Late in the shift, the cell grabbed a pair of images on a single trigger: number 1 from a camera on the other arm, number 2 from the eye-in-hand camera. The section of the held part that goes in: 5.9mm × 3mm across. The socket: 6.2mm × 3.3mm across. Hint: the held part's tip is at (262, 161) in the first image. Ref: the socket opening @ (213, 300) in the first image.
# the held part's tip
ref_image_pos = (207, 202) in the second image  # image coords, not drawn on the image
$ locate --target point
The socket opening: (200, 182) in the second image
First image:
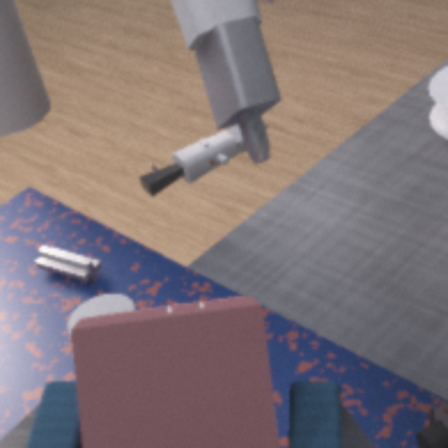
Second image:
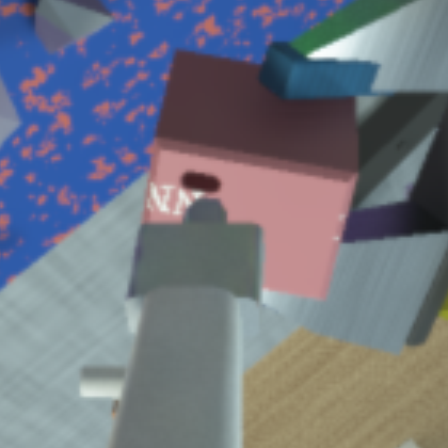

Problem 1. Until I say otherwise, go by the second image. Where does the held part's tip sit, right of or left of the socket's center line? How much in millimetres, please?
1 mm right

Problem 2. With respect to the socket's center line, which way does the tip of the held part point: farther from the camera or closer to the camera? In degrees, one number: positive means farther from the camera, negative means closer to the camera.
-9

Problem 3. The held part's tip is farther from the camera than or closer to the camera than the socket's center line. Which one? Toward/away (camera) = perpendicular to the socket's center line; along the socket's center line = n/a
closer

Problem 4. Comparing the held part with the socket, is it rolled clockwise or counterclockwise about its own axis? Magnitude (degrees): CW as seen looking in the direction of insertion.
12° counterclockwise

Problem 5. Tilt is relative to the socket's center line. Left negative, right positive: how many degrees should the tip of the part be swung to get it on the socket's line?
2°

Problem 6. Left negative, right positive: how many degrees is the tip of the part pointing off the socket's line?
-2°
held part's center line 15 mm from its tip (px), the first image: (234, 69)
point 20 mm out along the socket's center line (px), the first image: (197, 171)
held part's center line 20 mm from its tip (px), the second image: (193, 313)
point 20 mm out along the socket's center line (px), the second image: (186, 260)
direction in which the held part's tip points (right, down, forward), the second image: [0.04, -0.71, 0.71]
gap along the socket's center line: 20 mm
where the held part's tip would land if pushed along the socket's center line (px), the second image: (219, 127)
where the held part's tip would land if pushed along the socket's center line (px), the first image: (279, 291)
